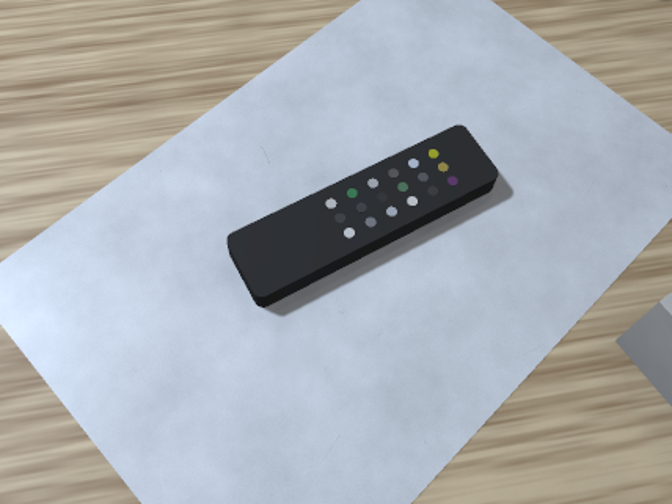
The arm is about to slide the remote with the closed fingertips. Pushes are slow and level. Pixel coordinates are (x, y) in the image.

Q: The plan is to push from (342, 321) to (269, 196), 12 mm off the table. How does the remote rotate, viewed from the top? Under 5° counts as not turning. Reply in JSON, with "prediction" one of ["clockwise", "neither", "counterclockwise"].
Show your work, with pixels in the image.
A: In the image, it goes mostly up.
The center of mass is at (365, 211).
The push's line passes left of the center of mass.
Pushing up, left of the center of mass, turns it clockwise.
Answer: {"prediction": "clockwise"}
